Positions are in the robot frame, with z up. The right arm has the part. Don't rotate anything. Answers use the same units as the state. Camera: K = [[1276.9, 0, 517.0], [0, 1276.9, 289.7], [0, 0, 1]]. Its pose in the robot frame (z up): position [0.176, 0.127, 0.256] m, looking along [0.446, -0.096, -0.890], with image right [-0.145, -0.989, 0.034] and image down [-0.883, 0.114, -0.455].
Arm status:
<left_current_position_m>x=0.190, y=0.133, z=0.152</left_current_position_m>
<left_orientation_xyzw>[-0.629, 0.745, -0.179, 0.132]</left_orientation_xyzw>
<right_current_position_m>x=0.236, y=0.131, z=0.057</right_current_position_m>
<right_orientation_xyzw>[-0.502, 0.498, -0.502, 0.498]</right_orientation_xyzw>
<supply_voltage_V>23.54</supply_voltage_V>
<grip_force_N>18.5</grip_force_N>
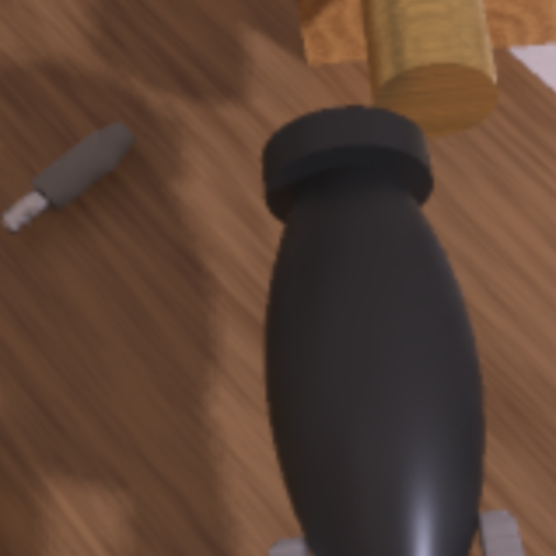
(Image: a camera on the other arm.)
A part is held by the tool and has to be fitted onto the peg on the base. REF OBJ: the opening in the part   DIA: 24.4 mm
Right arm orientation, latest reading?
[-0.502, 0.498, -0.502, 0.498]
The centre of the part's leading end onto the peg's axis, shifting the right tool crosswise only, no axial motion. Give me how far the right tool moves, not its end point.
x=0.000, y=-0.018, z=-0.001
